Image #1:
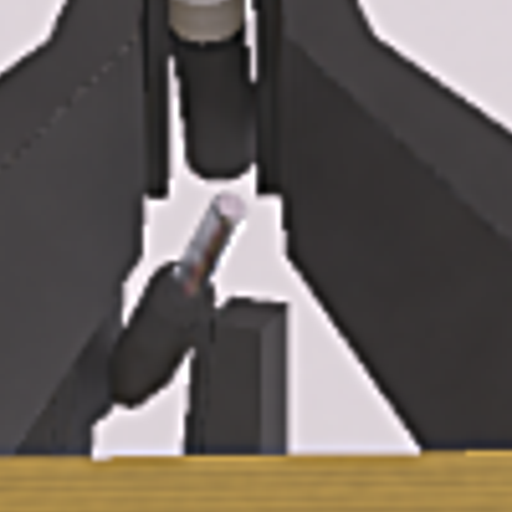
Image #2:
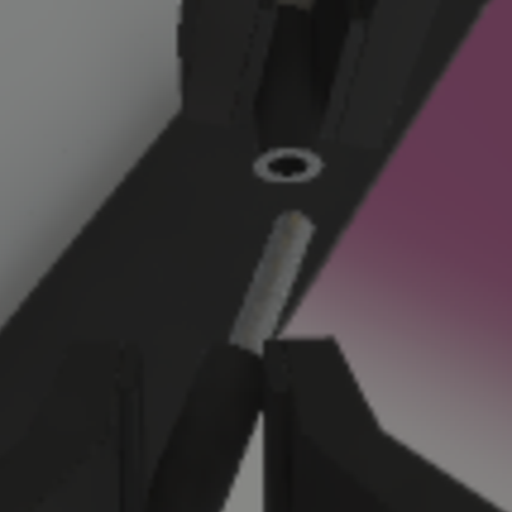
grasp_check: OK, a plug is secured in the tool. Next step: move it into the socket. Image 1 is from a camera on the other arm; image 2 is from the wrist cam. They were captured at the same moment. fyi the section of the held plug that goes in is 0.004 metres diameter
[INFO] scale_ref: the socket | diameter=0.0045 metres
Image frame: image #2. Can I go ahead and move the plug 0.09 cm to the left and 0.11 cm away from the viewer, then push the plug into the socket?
No. Tilt the plug's rear end 21° to the right, pivoting on its leading end. Then make that move, and push it straight in.
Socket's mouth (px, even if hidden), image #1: [221, 151]
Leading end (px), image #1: [231, 205]
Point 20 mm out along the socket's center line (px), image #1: [233, 267]
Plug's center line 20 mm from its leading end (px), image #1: [177, 302]
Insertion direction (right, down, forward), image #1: [-0.06, -0.74, -0.67]
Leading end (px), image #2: [297, 219]
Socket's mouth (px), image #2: [288, 165]
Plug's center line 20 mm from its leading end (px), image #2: [233, 378]
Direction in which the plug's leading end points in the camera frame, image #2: [0.35, -0.84, 0.42]
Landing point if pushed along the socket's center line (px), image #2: [295, 160]
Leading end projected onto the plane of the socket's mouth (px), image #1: [226, 161]
